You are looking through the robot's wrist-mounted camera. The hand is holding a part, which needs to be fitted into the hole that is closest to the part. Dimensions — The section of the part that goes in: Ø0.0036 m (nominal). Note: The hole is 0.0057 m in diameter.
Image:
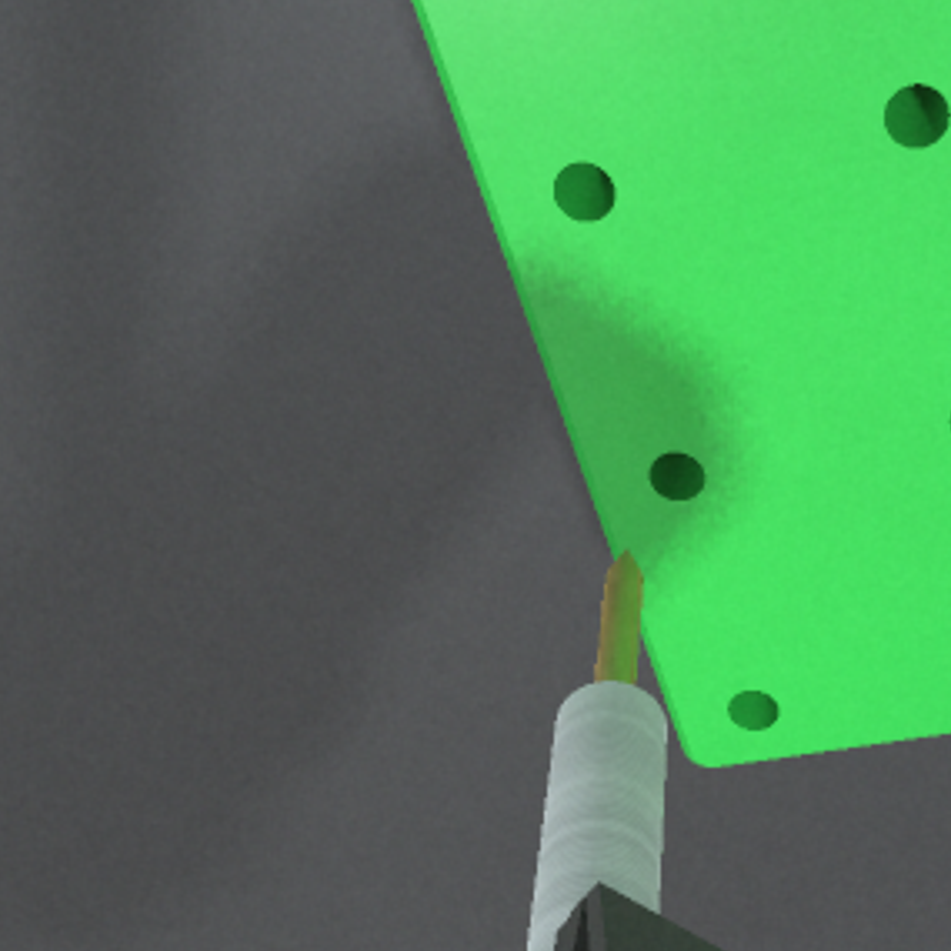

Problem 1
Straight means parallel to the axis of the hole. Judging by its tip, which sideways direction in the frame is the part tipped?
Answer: Left
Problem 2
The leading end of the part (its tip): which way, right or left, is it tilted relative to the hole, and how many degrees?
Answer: Left, 4°
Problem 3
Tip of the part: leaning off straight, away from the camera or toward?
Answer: Away
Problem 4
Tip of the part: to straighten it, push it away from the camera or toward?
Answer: Toward
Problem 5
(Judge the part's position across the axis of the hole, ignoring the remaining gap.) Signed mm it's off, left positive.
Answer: 3.3 mm
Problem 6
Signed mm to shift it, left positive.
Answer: -3.3 mm
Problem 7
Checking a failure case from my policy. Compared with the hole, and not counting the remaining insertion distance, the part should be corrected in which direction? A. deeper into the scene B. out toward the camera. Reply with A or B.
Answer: B
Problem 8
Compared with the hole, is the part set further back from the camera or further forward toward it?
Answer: Further back
